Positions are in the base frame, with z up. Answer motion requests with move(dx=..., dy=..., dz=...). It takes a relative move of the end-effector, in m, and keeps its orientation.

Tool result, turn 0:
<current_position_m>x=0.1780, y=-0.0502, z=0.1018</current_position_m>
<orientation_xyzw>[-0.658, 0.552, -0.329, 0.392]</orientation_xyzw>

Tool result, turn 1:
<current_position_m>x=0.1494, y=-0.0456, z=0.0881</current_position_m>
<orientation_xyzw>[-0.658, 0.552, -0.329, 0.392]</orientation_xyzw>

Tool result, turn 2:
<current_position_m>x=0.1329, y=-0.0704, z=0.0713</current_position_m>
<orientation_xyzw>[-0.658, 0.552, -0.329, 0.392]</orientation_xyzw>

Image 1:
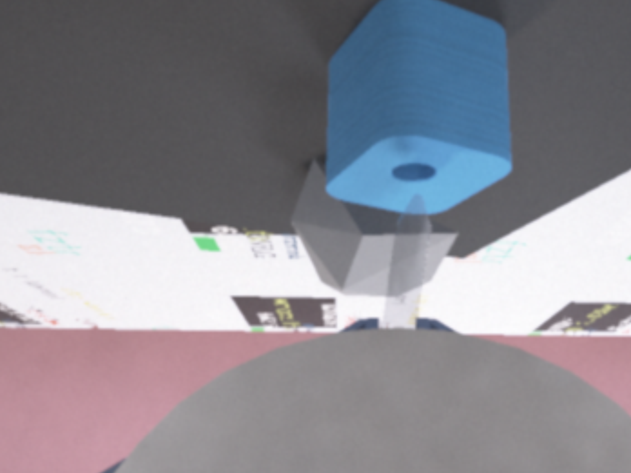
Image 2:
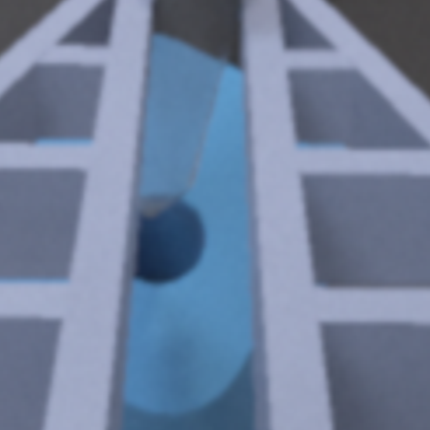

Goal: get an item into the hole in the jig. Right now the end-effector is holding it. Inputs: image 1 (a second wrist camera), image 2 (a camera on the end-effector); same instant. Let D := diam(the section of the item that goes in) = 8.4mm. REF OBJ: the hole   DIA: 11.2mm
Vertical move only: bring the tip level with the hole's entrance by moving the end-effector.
move(dx=0.0000, dy=0.0000, dz=-0.0057)

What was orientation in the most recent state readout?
[-0.658, 0.552, -0.329, 0.392]
